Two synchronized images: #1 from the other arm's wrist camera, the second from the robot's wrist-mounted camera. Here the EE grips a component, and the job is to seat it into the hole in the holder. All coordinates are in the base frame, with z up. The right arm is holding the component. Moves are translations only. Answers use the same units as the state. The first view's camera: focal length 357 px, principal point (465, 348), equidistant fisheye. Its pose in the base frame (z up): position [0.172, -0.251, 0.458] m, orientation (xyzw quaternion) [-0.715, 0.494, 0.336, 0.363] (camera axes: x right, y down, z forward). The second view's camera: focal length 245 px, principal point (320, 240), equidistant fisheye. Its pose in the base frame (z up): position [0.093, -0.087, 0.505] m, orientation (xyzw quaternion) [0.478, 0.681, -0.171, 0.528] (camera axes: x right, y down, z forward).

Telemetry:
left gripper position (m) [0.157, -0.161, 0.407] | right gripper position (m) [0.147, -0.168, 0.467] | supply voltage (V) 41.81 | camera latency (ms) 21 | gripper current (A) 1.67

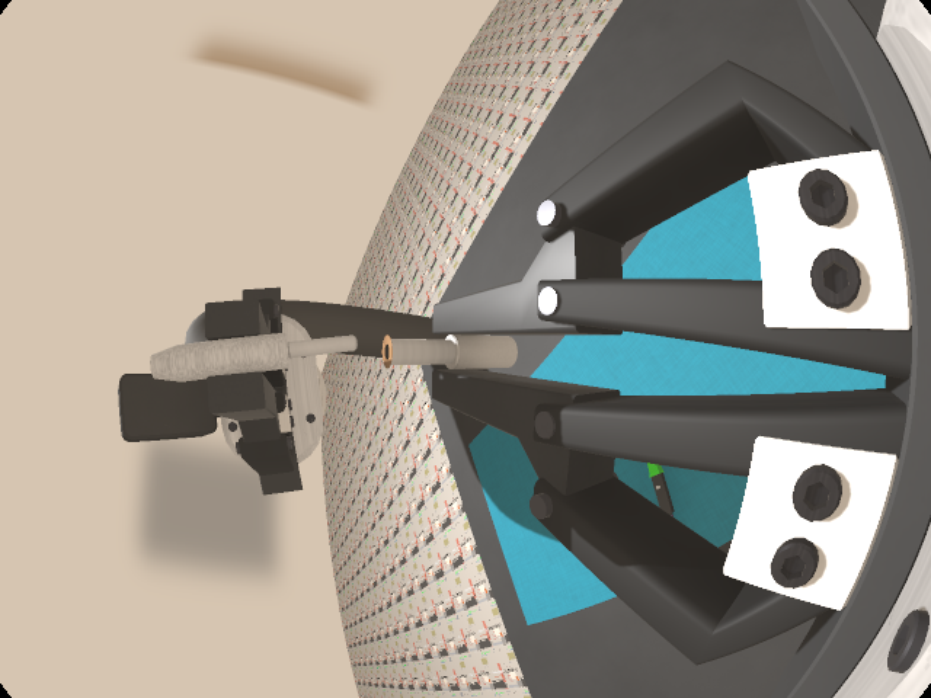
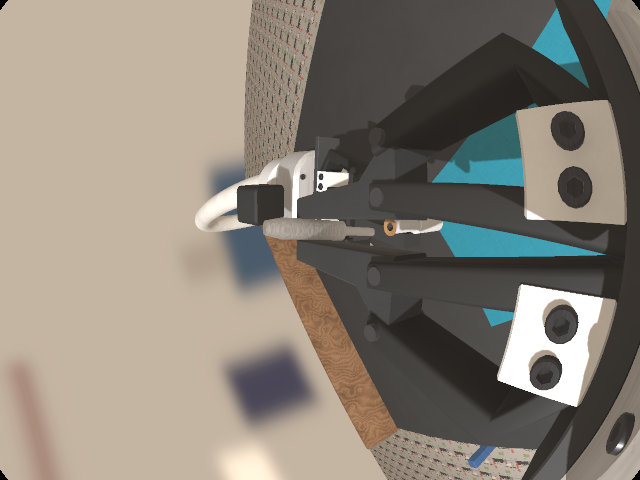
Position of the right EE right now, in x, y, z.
[0.147, -0.168, 0.467]
